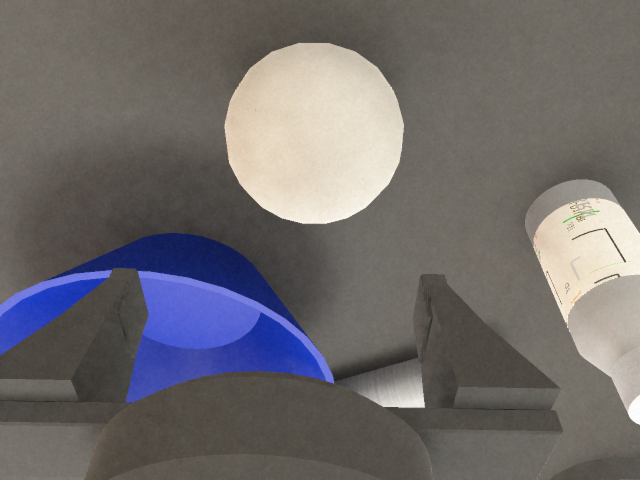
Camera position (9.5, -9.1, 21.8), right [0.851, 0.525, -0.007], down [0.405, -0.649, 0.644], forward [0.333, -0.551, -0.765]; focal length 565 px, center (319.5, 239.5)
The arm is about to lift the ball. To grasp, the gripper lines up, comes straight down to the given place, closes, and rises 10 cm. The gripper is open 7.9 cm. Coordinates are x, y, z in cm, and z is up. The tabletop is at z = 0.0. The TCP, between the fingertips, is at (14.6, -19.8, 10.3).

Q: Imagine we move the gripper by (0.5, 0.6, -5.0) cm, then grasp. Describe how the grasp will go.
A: It slips out of the fingers as they lift.

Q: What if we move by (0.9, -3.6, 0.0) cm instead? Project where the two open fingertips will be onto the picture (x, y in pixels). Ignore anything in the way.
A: (130, 367) and (369, 371)

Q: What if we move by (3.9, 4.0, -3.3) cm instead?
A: (331, 188) and (578, 193)

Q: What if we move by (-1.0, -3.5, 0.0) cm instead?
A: (74, 346) and (323, 350)
